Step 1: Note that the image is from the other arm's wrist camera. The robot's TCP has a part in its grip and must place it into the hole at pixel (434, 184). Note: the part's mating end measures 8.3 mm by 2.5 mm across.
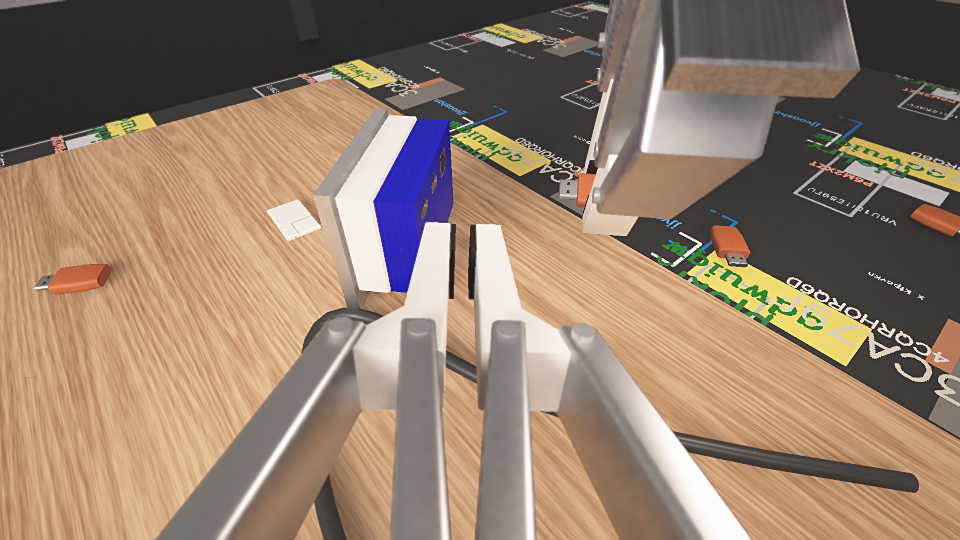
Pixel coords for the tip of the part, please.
(559, 188)
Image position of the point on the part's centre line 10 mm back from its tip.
(585, 190)
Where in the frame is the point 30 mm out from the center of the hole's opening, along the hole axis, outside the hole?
(511, 189)
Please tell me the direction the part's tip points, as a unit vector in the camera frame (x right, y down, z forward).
[-0.99, -0.09, 0.10]
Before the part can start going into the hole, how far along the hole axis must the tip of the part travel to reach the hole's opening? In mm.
48.4 mm
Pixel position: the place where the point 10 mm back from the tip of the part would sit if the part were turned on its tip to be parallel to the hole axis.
(585, 190)
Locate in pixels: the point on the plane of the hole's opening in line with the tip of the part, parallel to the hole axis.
(438, 180)
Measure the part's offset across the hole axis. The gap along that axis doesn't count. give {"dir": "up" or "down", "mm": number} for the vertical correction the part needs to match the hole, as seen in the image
{"dir": "down", "mm": 1.8}
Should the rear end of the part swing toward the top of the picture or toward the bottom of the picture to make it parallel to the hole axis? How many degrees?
0°
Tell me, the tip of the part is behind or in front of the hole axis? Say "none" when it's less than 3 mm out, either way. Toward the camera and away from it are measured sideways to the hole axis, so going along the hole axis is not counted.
Behind
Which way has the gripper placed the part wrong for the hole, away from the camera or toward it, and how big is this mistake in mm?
Away from the camera, 7.4 mm.
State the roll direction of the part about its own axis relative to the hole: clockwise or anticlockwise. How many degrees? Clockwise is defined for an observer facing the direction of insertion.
26° anticlockwise
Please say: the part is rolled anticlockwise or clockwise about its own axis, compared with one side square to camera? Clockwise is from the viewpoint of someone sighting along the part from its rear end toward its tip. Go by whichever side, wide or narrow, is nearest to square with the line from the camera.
Clockwise
